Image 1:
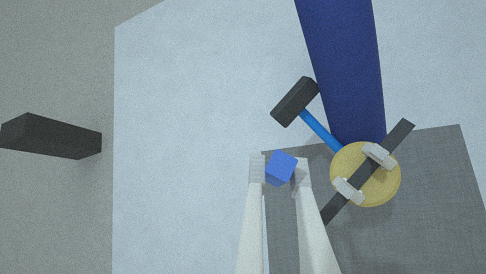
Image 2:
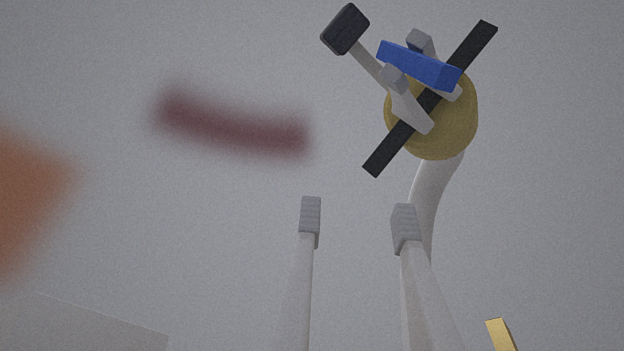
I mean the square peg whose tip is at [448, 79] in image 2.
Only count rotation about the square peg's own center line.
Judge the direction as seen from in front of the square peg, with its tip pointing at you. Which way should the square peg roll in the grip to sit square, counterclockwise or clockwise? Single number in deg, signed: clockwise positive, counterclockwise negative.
24.2
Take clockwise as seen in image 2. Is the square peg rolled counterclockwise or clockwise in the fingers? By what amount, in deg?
24.2° counterclockwise
